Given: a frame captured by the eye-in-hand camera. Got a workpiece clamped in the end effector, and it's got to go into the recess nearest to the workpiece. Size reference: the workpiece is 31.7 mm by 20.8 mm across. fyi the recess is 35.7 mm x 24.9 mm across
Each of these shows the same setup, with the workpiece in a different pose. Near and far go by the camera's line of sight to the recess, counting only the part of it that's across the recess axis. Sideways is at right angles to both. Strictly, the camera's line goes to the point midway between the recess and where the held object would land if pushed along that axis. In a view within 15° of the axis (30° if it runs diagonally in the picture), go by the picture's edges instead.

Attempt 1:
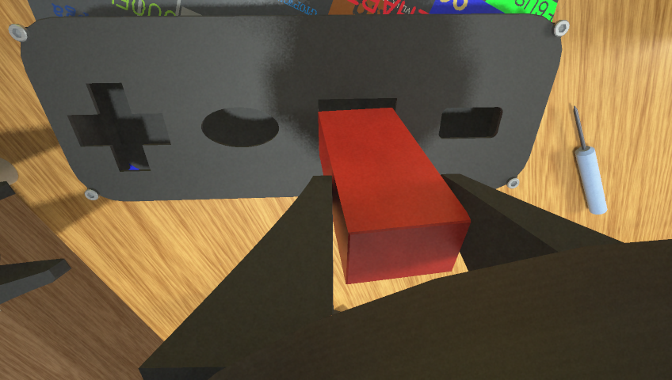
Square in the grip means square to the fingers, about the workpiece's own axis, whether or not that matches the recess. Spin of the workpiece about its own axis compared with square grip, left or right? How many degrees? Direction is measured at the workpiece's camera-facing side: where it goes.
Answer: 1 degree right
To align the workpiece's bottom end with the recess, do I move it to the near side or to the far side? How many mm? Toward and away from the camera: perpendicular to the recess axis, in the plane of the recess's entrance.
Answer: 1.1 mm to the far side
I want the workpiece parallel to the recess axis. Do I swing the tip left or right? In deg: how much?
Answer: 3 degrees right
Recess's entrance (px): [356, 125]
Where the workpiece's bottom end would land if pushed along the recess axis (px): [352, 124]

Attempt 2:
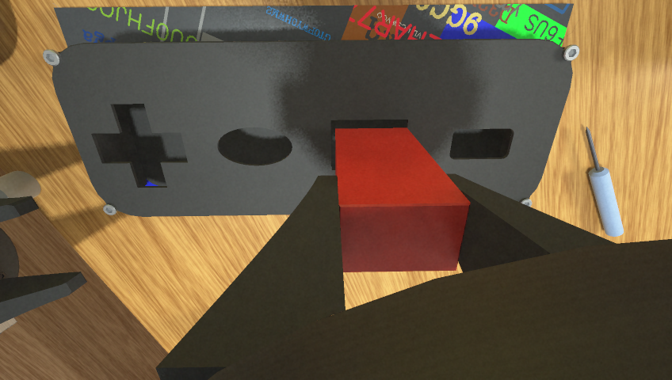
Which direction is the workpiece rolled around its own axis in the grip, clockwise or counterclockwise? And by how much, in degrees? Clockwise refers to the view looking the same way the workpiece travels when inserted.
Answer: 0 degrees
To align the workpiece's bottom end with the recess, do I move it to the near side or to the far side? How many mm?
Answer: 0.0 mm
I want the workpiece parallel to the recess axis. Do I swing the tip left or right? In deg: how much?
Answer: 0 degrees
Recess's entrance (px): [368, 145]
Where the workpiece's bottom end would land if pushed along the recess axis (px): [368, 145]

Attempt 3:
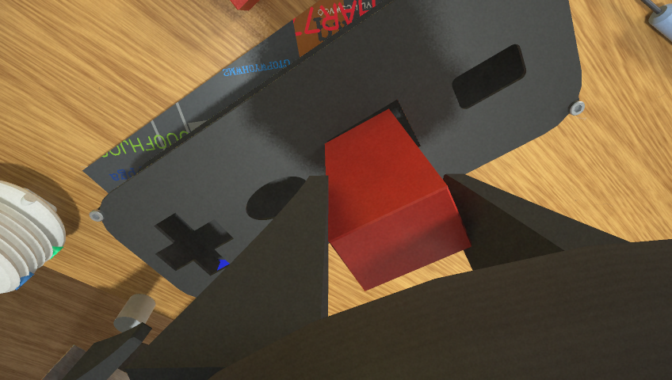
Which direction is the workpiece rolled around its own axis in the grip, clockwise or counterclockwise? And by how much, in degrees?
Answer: 29 degrees counterclockwise
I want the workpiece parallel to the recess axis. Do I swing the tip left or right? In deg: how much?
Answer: 0 degrees
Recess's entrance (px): [373, 143]
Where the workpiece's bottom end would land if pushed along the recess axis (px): [366, 145]

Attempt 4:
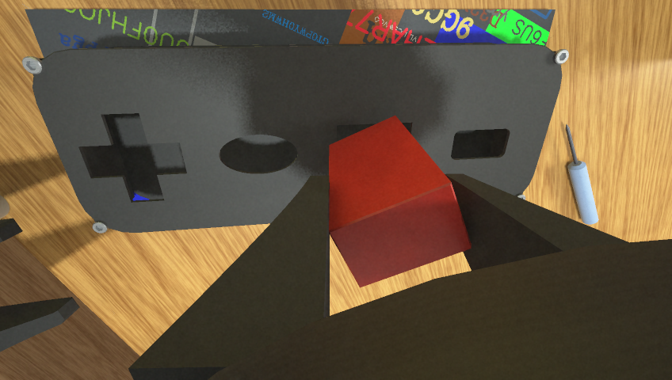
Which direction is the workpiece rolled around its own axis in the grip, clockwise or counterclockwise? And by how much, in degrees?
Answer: 24 degrees counterclockwise
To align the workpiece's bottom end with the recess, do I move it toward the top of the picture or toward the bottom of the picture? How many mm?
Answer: 1.9 mm down
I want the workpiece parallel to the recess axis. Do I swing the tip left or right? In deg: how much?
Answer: 6 degrees left
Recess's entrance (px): [373, 149]
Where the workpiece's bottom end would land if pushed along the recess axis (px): [367, 145]

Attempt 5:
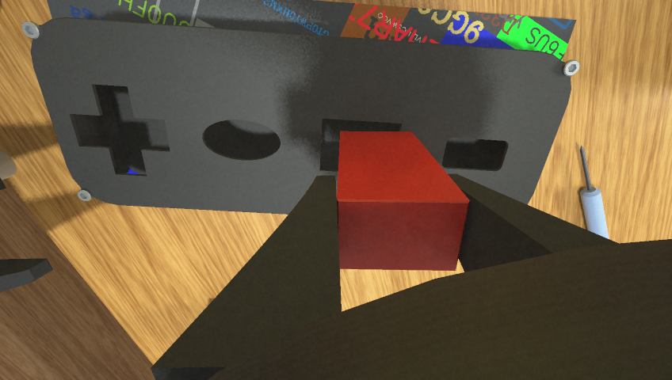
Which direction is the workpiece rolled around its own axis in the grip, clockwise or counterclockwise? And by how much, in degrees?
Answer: 0 degrees
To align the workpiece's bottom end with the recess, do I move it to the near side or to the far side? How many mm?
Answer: 4.1 mm to the near side
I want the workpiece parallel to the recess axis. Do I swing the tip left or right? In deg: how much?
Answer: 1 degree left
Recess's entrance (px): [359, 147]
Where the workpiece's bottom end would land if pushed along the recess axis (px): [374, 152]
